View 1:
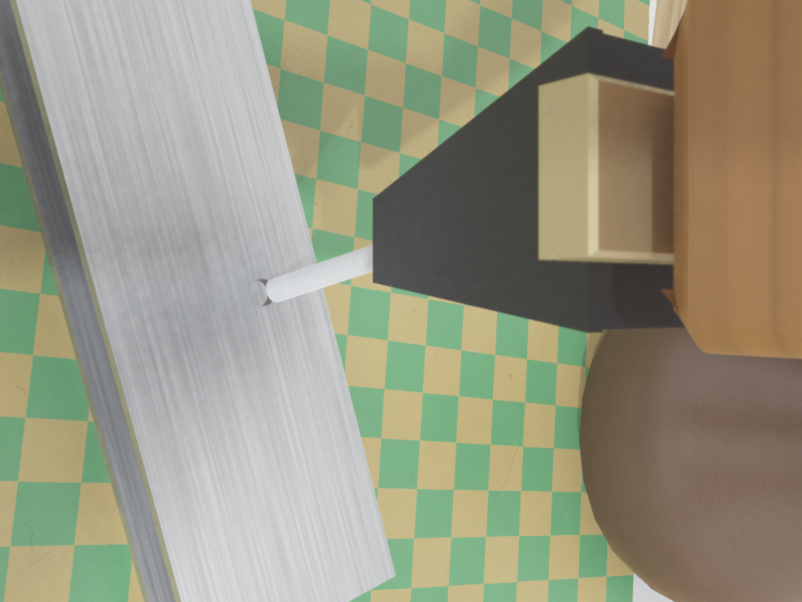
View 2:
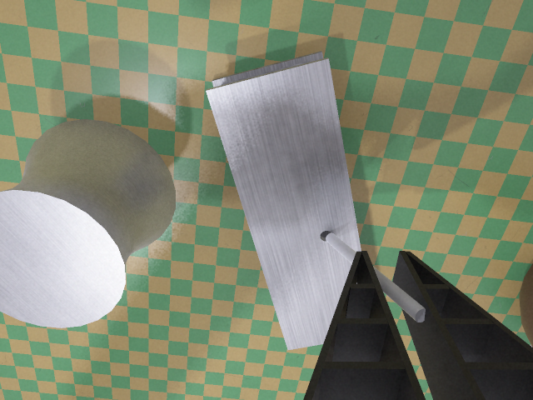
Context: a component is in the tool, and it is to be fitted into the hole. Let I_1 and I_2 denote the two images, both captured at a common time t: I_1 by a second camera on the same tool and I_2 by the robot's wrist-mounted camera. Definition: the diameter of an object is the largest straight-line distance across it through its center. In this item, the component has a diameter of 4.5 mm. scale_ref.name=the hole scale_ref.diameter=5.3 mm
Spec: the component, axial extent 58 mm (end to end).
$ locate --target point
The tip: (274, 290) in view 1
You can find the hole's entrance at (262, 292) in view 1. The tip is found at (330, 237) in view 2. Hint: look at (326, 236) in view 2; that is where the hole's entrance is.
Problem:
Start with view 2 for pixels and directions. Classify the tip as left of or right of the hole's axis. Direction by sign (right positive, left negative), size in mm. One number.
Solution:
2

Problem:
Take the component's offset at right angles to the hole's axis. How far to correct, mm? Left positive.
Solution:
2 mm

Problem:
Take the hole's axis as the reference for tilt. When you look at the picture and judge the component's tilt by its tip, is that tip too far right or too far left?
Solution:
The tip is too far left.

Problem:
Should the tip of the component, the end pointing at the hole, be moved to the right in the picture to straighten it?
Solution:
Yes

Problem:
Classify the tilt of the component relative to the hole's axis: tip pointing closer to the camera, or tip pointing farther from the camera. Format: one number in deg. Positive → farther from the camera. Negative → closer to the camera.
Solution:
4.4

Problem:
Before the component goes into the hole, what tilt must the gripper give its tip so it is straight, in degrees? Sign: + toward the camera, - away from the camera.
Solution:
+4.4°
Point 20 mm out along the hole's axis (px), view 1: (318, 283)
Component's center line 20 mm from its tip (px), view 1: (355, 263)
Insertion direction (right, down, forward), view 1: [-0.59, 0.07, 0.80]
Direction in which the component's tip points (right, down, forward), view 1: [-0.79, 0.23, 0.57]
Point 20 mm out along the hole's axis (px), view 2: (333, 265)
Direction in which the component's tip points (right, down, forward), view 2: [-0.29, -0.28, 0.91]
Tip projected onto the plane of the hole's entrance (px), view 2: (330, 235)
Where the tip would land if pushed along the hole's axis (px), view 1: (269, 291)

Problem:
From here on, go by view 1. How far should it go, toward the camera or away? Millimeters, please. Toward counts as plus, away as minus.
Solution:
+2 mm

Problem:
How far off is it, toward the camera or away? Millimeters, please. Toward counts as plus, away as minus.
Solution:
-2 mm
